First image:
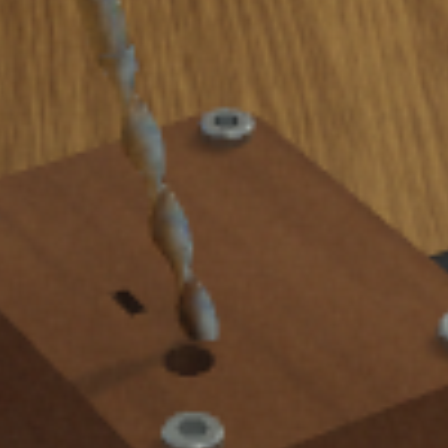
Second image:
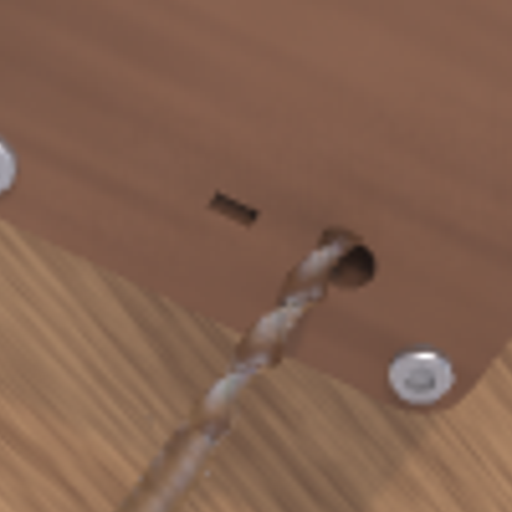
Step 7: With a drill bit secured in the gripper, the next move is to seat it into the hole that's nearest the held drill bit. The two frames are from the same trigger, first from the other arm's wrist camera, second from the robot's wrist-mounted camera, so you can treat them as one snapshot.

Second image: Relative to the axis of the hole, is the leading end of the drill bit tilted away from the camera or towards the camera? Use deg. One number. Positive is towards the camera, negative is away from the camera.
+4
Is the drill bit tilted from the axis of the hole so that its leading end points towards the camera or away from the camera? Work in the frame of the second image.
Towards
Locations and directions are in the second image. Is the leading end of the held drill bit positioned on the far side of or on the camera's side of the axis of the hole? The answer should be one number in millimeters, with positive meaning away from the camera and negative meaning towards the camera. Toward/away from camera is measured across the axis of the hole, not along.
-4
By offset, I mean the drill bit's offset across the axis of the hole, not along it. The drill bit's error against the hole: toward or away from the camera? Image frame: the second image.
Toward
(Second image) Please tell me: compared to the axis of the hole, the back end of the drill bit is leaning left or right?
Left
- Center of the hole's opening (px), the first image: (188, 360)
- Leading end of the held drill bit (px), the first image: (202, 335)
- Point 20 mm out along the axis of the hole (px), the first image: (187, 198)
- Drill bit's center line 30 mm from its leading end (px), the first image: (122, 79)
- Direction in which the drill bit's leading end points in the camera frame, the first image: [0.25, 0.81, 0.52]
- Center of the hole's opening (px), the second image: (347, 265)
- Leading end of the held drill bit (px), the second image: (342, 236)
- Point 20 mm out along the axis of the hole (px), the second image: (330, 386)
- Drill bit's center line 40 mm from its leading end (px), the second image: (158, 495)
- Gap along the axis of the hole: 1 mm
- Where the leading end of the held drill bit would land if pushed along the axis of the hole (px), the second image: (343, 232)
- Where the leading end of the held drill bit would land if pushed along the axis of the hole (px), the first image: (202, 341)
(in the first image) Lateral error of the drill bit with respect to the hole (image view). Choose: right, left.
Right
